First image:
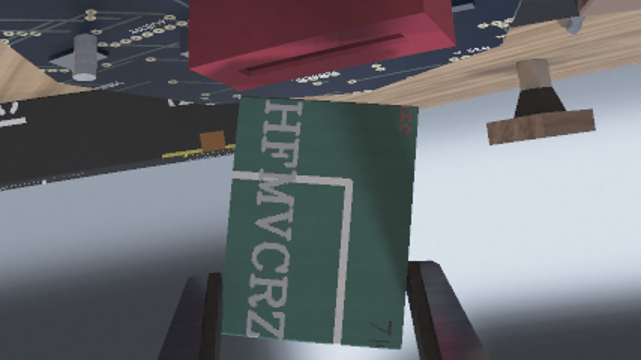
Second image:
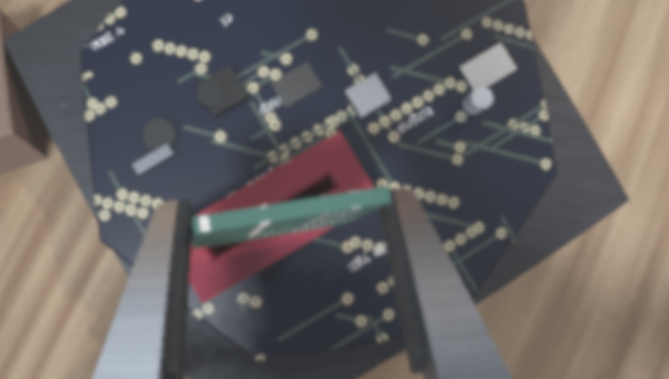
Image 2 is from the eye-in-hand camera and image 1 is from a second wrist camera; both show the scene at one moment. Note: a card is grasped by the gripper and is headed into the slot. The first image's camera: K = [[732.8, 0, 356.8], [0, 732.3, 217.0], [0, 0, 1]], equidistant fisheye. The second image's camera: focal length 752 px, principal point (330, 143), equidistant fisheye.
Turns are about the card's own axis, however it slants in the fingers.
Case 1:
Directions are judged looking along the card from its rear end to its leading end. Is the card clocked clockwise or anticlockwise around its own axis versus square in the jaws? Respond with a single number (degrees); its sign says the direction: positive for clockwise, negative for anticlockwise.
-7

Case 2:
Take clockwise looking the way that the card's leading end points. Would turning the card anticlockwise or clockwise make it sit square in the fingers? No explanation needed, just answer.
Clockwise

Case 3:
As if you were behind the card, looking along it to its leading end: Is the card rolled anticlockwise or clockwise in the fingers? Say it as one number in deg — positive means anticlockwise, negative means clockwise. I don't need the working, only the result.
7

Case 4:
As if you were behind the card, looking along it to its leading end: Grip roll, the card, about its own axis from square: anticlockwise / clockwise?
Anticlockwise
